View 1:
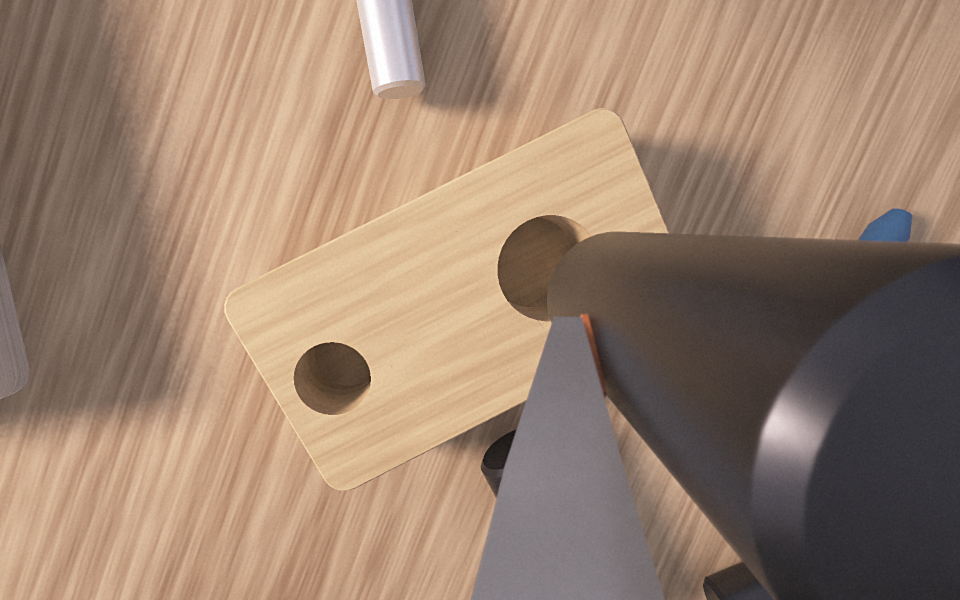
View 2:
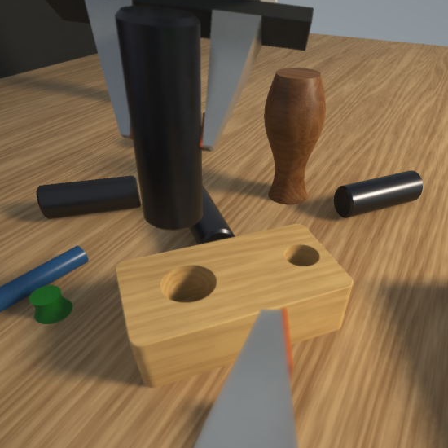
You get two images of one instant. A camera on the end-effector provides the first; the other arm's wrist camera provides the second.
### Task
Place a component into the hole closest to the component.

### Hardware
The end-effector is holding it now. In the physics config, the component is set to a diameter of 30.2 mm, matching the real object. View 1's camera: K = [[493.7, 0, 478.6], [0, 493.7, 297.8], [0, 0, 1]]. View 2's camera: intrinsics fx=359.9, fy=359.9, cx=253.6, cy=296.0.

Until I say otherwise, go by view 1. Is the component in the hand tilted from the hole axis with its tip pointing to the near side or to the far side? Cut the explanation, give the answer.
Far side

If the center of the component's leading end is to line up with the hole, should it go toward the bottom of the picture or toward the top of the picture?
Up

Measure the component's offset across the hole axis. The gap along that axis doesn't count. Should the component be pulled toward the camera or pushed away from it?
pulled

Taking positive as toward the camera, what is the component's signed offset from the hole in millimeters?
-4 mm

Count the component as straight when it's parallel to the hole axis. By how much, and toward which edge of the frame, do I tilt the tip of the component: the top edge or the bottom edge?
2° toward the bottom edge

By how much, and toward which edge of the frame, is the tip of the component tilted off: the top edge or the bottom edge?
2° toward the top edge
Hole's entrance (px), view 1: (550, 269)
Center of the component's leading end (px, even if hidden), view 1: (610, 297)
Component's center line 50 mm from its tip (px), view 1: (720, 351)
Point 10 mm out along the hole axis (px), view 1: (558, 271)
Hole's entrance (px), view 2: (188, 282)
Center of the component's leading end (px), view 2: (173, 216)
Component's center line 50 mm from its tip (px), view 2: (165, 115)
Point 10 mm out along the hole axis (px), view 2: (186, 270)
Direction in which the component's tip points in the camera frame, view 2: [-0.09, 0.71, 0.70]
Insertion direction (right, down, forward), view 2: [-0.01, 0.72, 0.70]
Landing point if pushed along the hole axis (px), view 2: (183, 279)
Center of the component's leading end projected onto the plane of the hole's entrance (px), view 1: (560, 277)

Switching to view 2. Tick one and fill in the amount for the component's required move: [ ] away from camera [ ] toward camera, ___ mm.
Toward camera, 4 mm

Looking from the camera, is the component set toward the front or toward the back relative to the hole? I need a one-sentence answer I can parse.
It is set toward the back.
